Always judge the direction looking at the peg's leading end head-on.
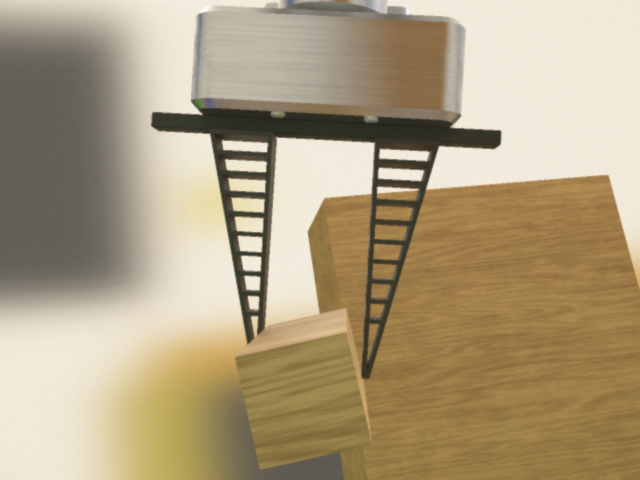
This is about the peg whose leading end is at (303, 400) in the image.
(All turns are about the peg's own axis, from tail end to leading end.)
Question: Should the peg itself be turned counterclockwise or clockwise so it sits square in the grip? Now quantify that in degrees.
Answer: 16° clockwise

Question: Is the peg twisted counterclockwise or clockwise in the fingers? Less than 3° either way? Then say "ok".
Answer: Counterclockwise
